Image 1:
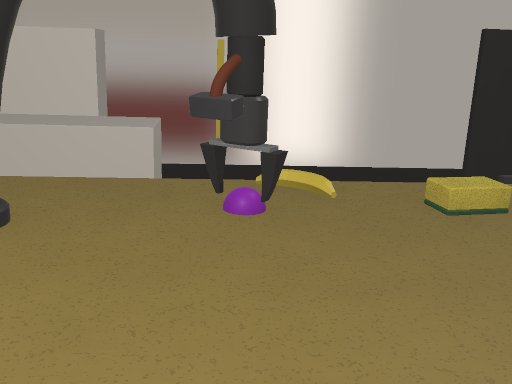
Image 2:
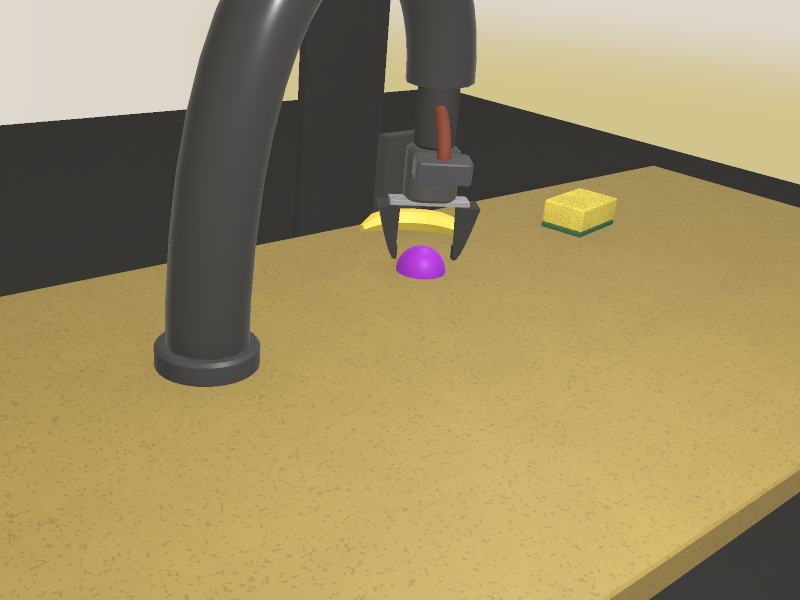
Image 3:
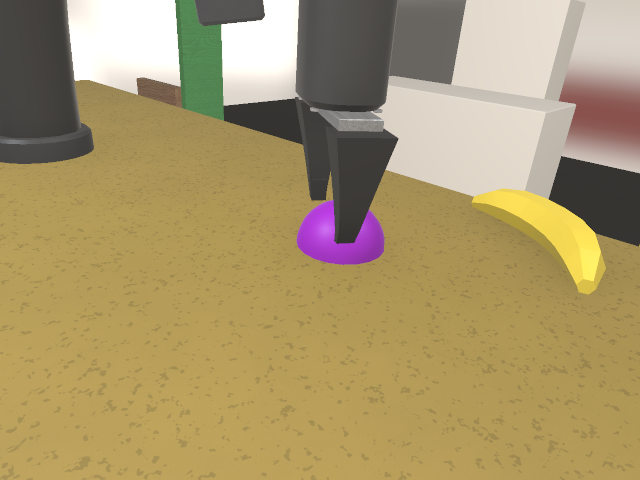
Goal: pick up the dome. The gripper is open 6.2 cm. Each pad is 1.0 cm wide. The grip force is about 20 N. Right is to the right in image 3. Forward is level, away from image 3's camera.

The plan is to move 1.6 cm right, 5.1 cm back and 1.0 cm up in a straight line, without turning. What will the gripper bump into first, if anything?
The dome
